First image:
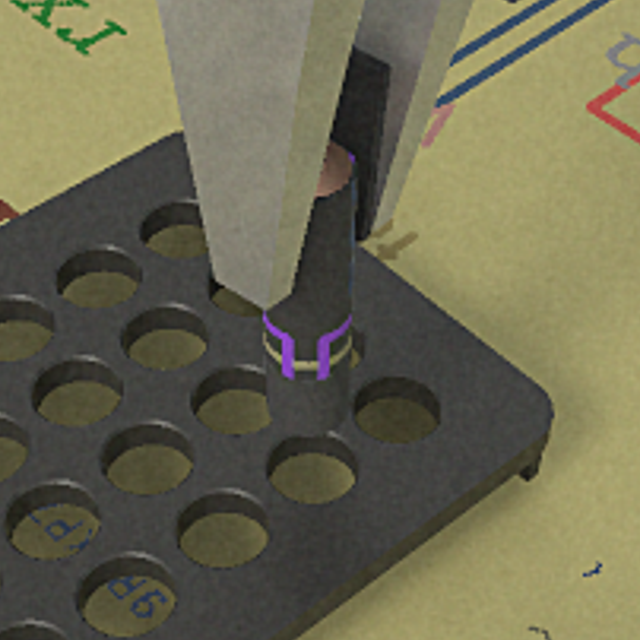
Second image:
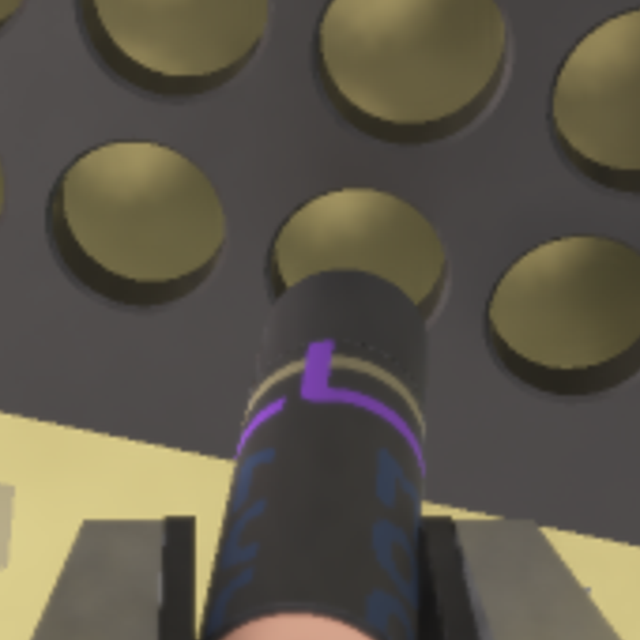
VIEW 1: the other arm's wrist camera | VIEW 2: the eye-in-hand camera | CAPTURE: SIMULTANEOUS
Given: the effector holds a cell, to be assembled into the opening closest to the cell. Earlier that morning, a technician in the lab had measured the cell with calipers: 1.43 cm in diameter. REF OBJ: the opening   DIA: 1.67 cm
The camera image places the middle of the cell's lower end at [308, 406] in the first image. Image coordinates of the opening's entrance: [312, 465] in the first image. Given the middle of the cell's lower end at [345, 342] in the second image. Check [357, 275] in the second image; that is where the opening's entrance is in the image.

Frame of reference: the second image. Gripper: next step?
It's lined up and straight, so push it straight in.
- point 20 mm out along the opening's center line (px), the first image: [313, 390]
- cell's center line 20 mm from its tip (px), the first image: [307, 322]
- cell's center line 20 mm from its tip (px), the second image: [330, 457]
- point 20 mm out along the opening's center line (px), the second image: [348, 371]
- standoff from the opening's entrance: 16 mm
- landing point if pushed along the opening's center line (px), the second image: [352, 268]
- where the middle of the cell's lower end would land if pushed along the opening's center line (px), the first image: [308, 465]
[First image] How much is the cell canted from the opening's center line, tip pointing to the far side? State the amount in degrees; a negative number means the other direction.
0
